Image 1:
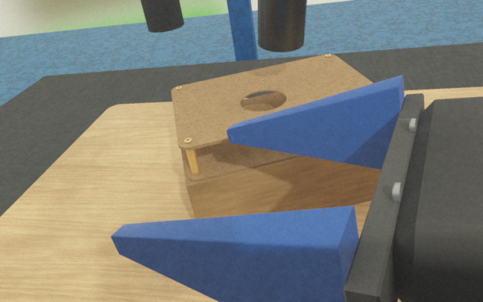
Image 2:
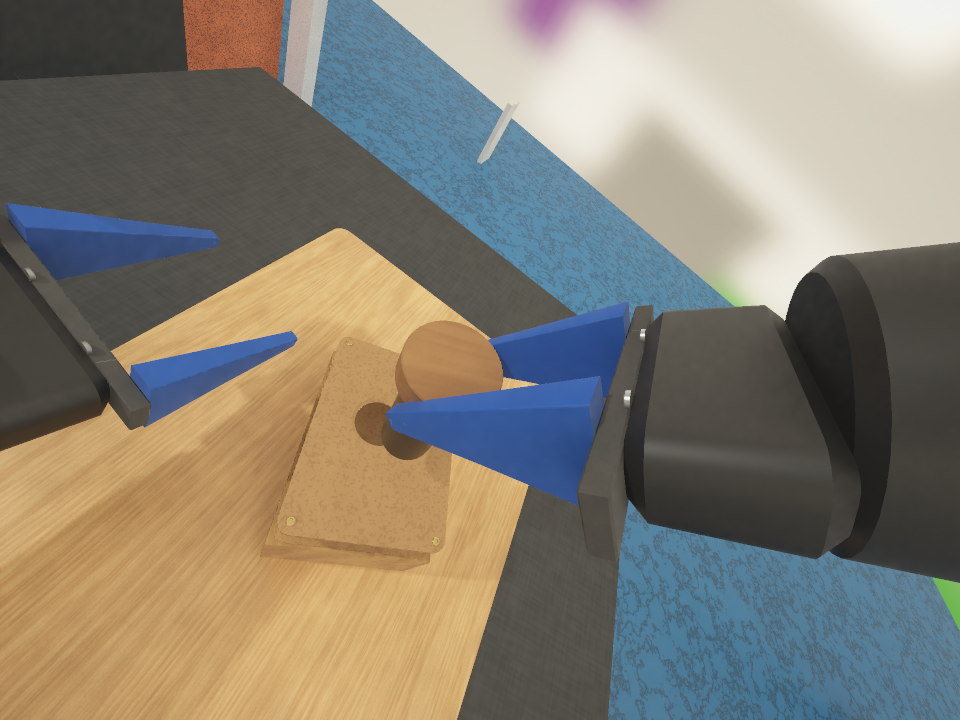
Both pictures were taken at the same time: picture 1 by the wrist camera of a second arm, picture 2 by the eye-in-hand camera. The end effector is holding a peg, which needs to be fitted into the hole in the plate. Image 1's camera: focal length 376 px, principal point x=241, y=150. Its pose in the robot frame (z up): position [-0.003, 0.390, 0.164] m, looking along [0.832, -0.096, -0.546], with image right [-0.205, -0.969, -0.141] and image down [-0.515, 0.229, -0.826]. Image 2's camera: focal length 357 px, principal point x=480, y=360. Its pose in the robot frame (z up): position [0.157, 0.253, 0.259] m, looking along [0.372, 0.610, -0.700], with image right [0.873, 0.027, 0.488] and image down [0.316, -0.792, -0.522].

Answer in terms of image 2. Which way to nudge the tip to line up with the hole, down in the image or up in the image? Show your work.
Tip at x=407, y=434, hole at x=379, y=422
Gap along the axis ≈ 27.7 mm
Pushed straight in, it lands at x=390, y=452
Its miss has a component of 27.1 px down in the image
Scale that way ≈ 1.65 px/mm
Offset = 27.1 / 1.65 = 16.4 mm
Final answer: up
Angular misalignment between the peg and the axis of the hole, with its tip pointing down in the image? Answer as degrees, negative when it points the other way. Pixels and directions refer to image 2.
-5
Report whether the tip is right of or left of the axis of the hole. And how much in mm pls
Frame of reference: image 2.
9.3 mm right
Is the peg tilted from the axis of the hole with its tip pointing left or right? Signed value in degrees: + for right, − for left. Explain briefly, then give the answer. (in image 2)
Tip at x=407, y=434
50 mm back along its center line: x=434, y=394
If it were straight, that would be at x=449, y=388
The difference has a component of 13.8 px left
At about 2.34 px/mm, that's 13.8 / 2.34 = 5.9 mm
Its top leans asin(5.9 / 50) = 7° that way, so its tip points right
Final answer: 7
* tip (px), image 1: x=280, y=42
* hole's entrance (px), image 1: x=263, y=98
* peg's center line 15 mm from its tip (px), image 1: x=281, y=16
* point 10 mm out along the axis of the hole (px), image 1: x=261, y=83
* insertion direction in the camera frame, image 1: [0.14, 0.83, 0.55]
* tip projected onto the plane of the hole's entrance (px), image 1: x=284, y=86
